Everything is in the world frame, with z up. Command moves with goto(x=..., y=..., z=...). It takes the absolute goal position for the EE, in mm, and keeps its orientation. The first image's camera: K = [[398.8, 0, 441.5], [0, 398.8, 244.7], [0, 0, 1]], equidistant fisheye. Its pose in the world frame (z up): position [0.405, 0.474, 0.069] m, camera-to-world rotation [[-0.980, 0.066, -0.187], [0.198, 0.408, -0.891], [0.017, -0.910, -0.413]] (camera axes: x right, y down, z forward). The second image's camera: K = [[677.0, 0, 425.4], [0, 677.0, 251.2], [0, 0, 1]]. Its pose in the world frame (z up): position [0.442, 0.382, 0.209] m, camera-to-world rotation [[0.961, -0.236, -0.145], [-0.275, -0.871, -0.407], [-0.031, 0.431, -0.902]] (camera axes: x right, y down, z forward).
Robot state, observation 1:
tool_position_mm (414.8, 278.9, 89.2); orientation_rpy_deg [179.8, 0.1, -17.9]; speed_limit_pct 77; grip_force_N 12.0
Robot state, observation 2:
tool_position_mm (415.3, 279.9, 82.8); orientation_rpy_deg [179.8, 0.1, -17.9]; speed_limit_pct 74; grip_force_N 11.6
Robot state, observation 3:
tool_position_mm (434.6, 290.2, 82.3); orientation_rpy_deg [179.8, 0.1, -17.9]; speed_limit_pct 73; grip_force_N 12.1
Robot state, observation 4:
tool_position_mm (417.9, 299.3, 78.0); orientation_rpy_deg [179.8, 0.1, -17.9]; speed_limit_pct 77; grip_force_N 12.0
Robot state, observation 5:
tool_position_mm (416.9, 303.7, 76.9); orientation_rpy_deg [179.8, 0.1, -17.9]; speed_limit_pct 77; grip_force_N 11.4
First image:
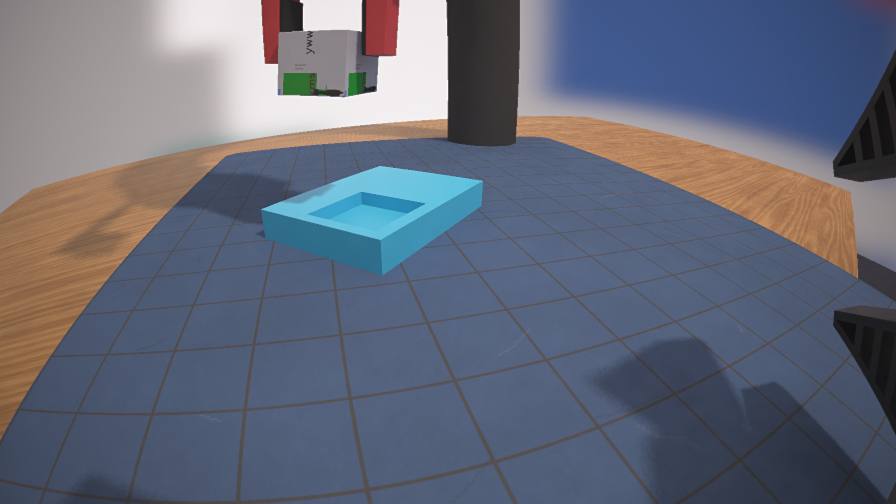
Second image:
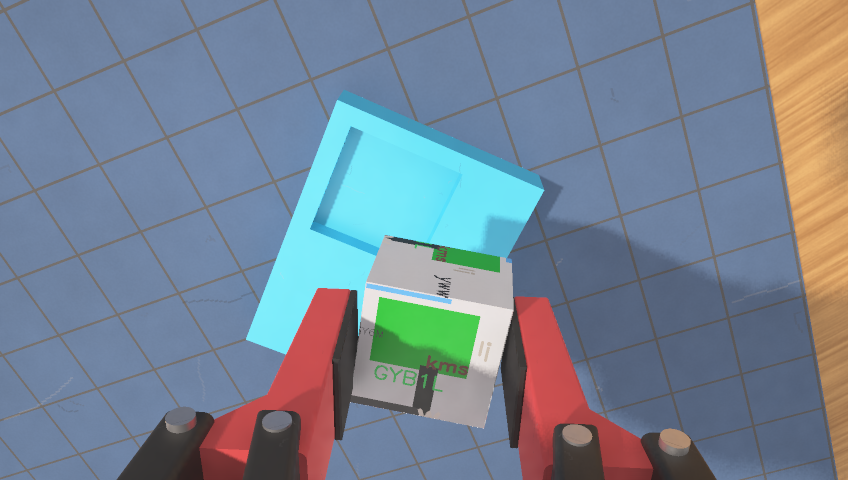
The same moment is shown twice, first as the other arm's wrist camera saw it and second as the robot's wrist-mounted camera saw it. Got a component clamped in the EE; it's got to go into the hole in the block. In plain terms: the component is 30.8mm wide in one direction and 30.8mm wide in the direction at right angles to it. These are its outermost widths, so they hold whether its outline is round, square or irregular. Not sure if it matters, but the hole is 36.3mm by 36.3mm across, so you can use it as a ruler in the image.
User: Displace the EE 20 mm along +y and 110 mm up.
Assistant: goto(x=416.9, y=323.7, z=186.9)
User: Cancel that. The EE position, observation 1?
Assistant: (414.8, 278.9, 89.2)
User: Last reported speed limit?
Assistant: 77%
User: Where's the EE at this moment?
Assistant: (416.9, 303.7, 76.9)
